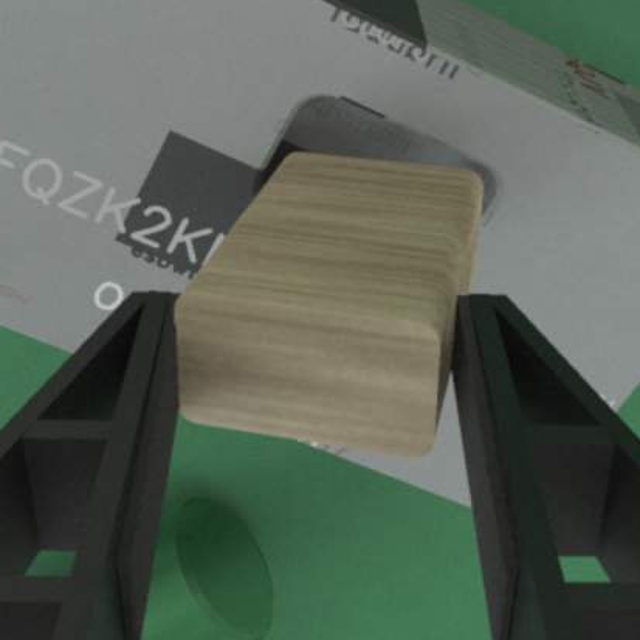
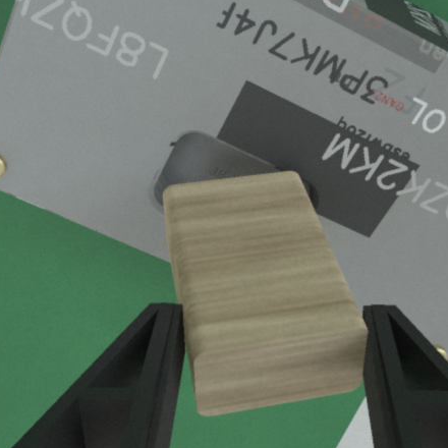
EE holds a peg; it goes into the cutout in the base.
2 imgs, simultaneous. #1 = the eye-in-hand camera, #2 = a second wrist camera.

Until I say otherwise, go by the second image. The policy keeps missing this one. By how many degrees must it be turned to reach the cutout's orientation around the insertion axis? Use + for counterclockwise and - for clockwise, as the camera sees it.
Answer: -27°

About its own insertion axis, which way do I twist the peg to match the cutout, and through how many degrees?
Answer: Clockwise, through 27 degrees.

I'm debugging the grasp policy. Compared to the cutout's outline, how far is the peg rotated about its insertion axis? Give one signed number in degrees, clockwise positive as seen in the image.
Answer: -27°

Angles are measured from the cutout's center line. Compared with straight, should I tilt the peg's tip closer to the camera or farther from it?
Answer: Farther from the camera.

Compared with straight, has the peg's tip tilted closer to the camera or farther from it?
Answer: Closer to the camera.

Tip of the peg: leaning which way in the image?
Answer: Left

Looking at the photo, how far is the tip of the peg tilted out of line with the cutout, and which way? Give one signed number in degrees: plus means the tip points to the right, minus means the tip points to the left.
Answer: -15°
